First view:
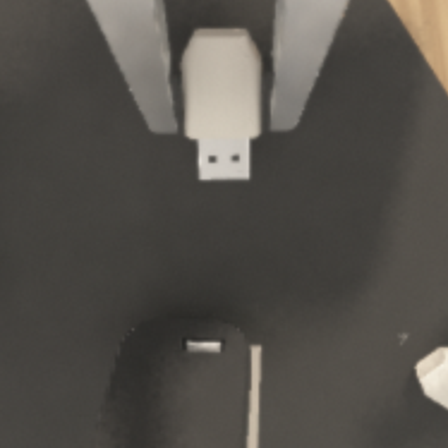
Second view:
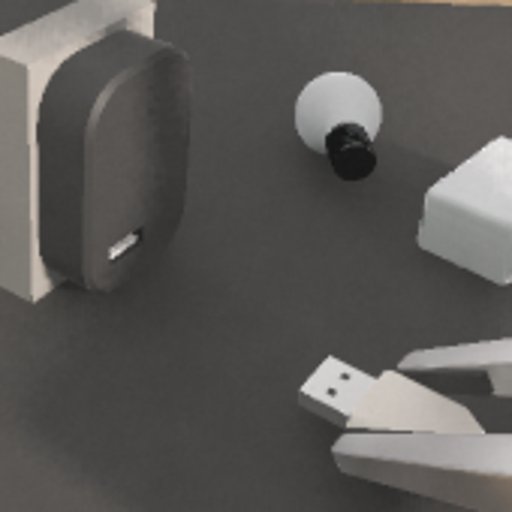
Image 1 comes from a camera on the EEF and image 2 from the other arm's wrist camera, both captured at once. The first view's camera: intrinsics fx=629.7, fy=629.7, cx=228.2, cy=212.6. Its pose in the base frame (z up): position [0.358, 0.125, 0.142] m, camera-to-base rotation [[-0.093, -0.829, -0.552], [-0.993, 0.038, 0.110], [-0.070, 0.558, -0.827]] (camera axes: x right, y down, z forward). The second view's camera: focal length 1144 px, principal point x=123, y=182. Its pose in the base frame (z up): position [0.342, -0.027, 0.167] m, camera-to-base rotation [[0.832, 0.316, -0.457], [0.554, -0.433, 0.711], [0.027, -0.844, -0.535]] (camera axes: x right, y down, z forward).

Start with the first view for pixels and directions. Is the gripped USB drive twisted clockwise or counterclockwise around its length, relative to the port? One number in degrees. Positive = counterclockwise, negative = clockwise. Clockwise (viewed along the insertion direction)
5
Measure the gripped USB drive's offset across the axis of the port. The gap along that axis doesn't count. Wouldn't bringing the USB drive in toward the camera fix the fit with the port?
Yes
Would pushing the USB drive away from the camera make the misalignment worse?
Yes
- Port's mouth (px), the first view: x=202, y=344
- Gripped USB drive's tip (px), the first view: x=224, y=175
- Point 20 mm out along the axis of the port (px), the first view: x=199, y=291
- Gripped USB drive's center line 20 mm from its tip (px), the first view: x=222, y=98
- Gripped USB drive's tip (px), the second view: x=312, y=379
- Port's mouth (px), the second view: x=126, y=245
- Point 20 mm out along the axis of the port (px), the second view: x=197, y=280
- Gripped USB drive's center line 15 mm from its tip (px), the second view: x=379, y=413
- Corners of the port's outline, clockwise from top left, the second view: x=109, y=249, x=143, y=225, x=142, y=242, x=109, y=267
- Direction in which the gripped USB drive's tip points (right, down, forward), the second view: [-0.79, -0.37, 0.50]
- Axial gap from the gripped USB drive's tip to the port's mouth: 53.9 mm
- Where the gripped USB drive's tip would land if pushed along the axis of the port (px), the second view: x=107, y=276
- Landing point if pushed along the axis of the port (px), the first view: x=228, y=333
